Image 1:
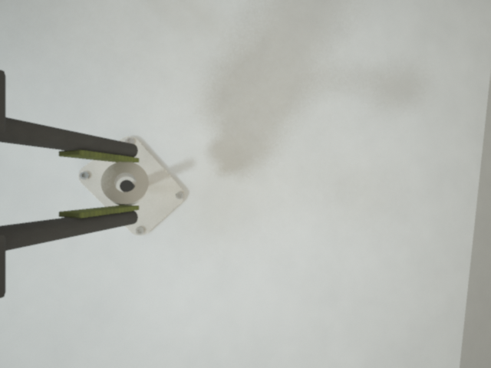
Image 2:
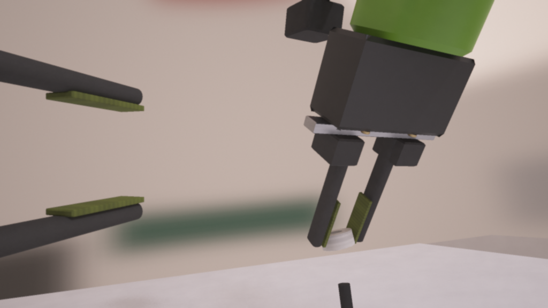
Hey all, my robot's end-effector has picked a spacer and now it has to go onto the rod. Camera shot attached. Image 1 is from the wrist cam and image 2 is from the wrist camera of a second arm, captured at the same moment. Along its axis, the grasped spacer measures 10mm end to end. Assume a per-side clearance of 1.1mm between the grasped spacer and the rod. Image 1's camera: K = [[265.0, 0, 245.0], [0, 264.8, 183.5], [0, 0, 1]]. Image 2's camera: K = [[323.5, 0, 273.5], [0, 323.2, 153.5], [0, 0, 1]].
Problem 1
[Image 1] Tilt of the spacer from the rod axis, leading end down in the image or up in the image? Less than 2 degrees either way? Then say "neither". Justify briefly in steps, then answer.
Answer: Leading end at (126, 185)
10 mm back along its center line: (125, 182)
If it were straight, that would be at (125, 185)
The difference has a component of 2.9 px up in the image
At about 1.99 px/mm, that's 2.9 / 1.99 = 1.5 mm
Its rear end leans asin(1.5 / 10) = 9° that way, so its leading end points down in the image
Answer: Down

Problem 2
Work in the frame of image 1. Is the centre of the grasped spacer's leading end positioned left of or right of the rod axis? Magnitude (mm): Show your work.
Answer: Leading end at (126, 185), rod at (126, 186)
Gap along the axis ≈ 23.8 mm
Pushed straight on, it lands at (128, 186)
Its miss has a component of 2.1 px right
Scale that way ≈ 1.76 px/mm
Offset = 2.1 / 1.76 = 1.2 mm
Answer: Right, 1.2 mm
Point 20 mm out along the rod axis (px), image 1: (124, 185)
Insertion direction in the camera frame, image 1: [-0.36, 0.04, 0.93]
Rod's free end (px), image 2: (343, 283)
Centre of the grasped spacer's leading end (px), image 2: (338, 246)
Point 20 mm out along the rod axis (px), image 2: (339, 252)
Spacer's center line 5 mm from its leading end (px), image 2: (336, 239)
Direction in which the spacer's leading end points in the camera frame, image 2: [0.23, 0.97, -0.11]
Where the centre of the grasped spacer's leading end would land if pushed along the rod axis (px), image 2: (343, 283)
